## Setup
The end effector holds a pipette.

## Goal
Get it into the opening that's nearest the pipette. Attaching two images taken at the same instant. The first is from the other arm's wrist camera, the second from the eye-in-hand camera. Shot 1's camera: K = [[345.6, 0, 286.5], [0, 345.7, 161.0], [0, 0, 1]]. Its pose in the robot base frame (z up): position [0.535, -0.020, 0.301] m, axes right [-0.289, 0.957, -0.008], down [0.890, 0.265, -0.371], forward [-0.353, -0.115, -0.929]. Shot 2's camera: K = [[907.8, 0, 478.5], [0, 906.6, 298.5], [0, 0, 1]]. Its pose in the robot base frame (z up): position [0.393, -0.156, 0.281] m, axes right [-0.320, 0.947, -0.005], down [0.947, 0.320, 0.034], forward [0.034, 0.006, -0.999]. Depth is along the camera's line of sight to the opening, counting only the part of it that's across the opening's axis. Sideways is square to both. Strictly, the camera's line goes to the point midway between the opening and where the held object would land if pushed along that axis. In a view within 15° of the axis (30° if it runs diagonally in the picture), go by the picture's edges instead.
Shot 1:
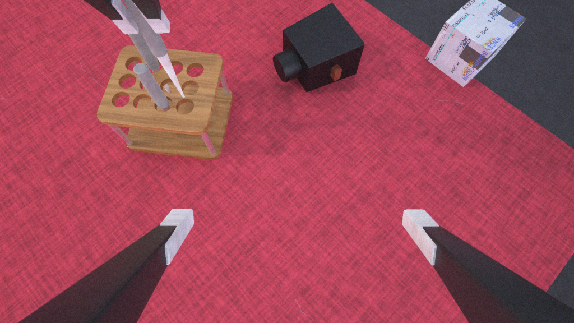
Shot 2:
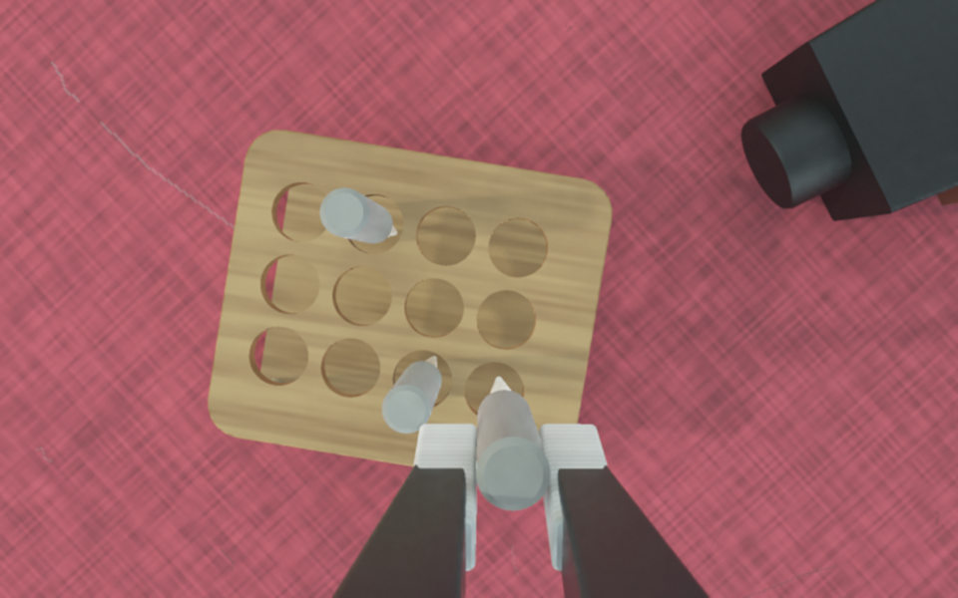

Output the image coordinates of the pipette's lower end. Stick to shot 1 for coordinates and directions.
[183, 97]
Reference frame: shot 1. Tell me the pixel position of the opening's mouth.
[184, 106]
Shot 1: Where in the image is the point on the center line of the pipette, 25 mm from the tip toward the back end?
[173, 78]
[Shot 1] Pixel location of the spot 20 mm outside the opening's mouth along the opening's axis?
[177, 92]
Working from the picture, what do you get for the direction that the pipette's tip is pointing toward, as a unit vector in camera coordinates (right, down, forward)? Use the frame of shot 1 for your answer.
[0.01, 0.37, 0.93]
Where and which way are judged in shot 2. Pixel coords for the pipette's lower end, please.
[498, 379]
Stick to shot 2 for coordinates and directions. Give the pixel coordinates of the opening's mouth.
[494, 391]
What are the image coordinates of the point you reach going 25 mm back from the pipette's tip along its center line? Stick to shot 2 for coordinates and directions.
[500, 394]
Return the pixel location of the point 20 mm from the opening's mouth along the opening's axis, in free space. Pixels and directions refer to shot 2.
[495, 403]
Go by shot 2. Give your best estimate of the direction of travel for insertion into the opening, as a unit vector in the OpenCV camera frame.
[0.01, -0.03, 1.00]
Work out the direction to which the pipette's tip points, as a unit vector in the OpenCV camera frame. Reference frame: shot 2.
[0.00, -0.03, 1.00]
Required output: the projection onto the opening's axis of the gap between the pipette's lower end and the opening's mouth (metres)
0.008 m
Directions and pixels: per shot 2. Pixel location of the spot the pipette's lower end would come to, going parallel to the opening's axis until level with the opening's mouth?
[498, 375]
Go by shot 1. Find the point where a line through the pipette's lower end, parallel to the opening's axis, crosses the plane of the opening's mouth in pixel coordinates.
[186, 102]
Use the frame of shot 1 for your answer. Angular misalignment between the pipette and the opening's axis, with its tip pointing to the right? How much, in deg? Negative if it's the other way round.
0
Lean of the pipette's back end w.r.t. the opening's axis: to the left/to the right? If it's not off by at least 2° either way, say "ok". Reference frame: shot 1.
ok
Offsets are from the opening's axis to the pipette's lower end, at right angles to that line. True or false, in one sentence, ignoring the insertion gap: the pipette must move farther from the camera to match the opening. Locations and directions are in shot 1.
False, it must not move farther from the camera.
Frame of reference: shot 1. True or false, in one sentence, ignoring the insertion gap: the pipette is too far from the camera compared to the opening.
True, it is too far from the camera.
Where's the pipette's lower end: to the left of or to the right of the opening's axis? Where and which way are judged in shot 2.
Right
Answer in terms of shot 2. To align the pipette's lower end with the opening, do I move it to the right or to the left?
Left
